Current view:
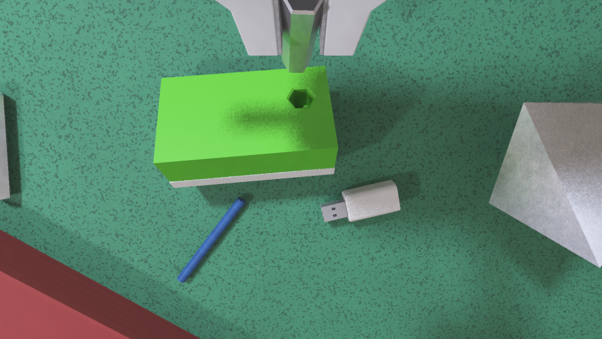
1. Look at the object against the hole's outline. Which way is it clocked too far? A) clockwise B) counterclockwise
A
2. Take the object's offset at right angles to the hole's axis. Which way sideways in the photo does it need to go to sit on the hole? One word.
right
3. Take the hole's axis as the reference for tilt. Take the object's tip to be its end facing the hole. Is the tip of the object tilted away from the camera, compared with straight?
Yes
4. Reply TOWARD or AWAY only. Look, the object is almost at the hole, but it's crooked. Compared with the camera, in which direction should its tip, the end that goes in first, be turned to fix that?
TOWARD
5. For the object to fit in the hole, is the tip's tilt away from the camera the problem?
Yes
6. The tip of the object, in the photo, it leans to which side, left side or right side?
left
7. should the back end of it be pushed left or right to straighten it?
left
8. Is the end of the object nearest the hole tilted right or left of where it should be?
left
